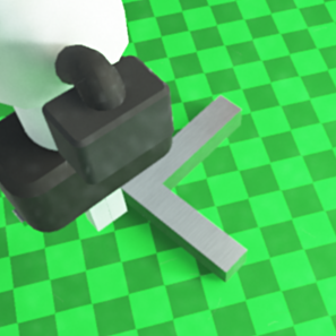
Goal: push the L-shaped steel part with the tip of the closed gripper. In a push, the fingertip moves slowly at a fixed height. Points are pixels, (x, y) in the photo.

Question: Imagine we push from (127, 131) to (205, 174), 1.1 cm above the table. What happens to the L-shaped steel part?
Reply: It slides, and turns clockwise by about 15° (seen from above).
